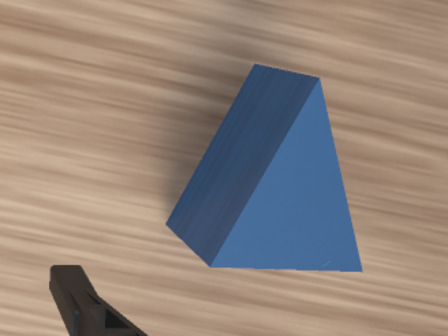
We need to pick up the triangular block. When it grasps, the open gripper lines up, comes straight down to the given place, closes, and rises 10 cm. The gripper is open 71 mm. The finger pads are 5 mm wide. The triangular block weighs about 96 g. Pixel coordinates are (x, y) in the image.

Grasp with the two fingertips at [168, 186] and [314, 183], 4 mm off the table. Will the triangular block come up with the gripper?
Yes.
